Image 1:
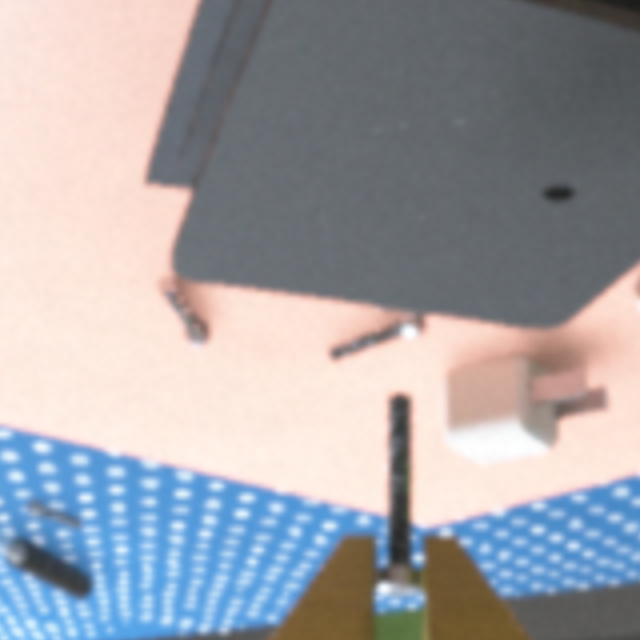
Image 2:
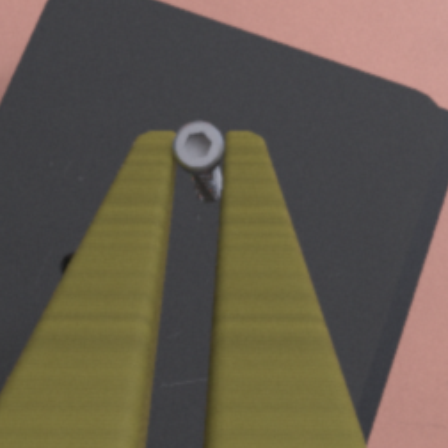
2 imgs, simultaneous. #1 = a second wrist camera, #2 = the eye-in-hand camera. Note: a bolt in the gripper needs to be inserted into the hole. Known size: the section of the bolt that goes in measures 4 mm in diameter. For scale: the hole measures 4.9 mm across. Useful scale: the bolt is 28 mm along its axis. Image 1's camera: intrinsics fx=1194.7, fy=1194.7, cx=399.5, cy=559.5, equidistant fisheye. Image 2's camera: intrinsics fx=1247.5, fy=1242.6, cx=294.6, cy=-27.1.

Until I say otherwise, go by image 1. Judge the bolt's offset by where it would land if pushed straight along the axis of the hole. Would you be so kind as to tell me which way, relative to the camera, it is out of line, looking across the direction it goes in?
Away from the camera
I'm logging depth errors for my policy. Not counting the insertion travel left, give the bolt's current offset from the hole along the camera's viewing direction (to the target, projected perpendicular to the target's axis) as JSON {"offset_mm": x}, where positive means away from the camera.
{"offset_mm": 5.3}
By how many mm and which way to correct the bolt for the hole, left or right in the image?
24.0 mm right
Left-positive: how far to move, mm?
-24.0 mm
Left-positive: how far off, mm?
24.0 mm
